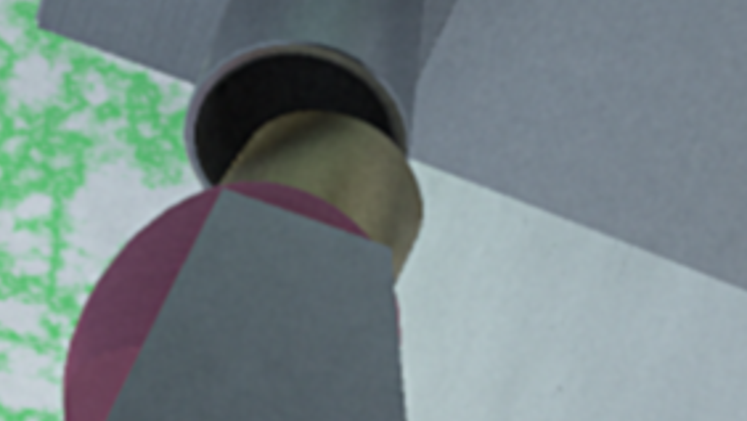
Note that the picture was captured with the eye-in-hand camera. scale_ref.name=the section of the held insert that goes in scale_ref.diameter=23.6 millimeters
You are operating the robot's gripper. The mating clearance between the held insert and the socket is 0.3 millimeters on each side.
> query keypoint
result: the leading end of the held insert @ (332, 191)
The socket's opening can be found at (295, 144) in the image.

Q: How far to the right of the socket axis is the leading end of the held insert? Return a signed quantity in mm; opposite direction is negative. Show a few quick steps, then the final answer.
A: Tip at (332, 191), socket at (295, 144)
Gap along the axis ≈ 5.0 mm
Pushed straight in, it lands at (336, 170)
Its miss has a component of 45.4 px right
Scale that way ≈ 8.06 px/mm
Offset = 45.4 / 8.06 = 5.6 mm
Answer: +5.6
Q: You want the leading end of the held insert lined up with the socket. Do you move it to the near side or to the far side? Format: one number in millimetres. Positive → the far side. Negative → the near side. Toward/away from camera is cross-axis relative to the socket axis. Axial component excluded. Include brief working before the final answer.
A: Tip at (332, 191), socket at (295, 144)
Gap along the axis ≈ 5.0 mm
Pushed straight in, it lands at (336, 170)
Its miss has a component of 17.3 px to the far side
Scale that way ≈ 6.89 px/mm
Offset = 17.3 / 6.89 = 2.5 mm
Answer: -2.5
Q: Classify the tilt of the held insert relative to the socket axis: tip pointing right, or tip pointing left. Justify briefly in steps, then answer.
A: Tip at (332, 191)
10 mm back along its center line: (306, 237)
If it were straight, that would be at (325, 237)
The difference has a component of 18.5 px left
At about 8.63 px/mm, that's 18.5 / 8.63 = 2.1 mm
Its rear end leans asin(2.1 / 10) = 12° that way, so its tip points right
Answer: Right
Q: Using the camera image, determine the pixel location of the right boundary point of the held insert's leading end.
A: (419, 220)
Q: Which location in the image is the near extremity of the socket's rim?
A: (312, 59)
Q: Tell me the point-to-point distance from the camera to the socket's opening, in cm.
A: 17.0 cm
